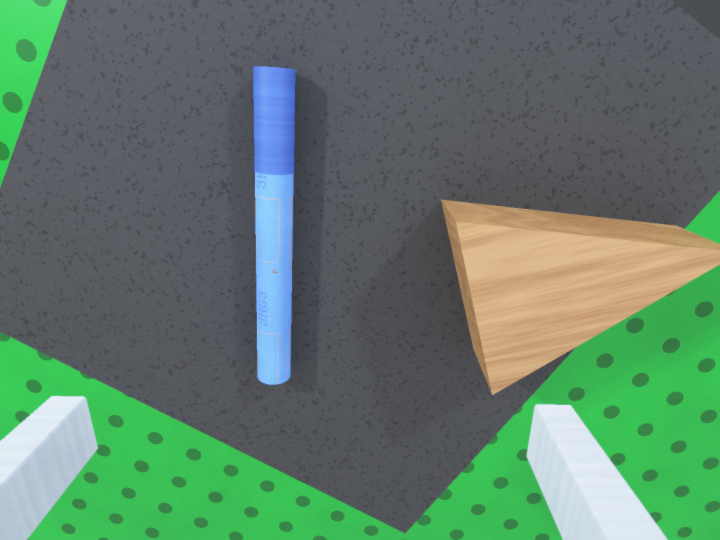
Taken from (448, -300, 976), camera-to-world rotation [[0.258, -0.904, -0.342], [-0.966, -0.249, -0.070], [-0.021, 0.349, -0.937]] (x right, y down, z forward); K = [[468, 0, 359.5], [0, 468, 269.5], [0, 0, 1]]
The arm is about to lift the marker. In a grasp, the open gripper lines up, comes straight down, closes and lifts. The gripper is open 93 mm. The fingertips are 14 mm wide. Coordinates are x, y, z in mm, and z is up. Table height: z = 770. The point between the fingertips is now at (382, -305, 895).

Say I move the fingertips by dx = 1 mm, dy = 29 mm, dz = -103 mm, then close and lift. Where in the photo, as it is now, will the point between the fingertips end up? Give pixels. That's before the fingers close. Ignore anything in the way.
(271, 245)

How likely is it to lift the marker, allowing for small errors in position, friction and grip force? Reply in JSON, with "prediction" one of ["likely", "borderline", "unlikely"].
{"prediction": "unlikely"}
